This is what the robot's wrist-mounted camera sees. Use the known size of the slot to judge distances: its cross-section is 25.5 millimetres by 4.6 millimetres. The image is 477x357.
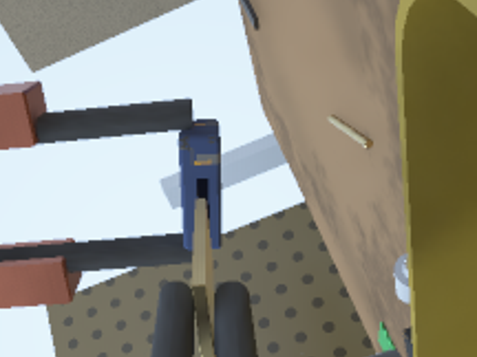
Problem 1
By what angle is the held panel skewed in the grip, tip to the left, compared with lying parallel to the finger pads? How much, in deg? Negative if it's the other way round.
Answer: 0
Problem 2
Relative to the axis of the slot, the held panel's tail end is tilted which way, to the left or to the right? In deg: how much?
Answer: 0°
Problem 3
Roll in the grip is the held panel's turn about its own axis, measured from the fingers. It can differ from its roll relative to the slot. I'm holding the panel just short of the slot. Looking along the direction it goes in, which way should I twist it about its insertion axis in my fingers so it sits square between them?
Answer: Clockwise
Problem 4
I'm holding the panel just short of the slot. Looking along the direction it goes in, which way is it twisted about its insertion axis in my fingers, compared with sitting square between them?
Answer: Counterclockwise
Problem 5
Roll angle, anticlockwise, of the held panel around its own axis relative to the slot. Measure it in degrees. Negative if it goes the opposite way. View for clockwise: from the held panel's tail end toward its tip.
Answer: 5
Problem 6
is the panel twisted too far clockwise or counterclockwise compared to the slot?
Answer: counterclockwise
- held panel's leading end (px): (204, 230)
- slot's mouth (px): (203, 210)
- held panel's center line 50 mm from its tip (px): (203, 295)
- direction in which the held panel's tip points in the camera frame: [0.02, -0.51, 0.86]
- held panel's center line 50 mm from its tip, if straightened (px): (204, 295)
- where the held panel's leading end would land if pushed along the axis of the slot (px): (204, 210)
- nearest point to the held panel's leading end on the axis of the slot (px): (203, 231)
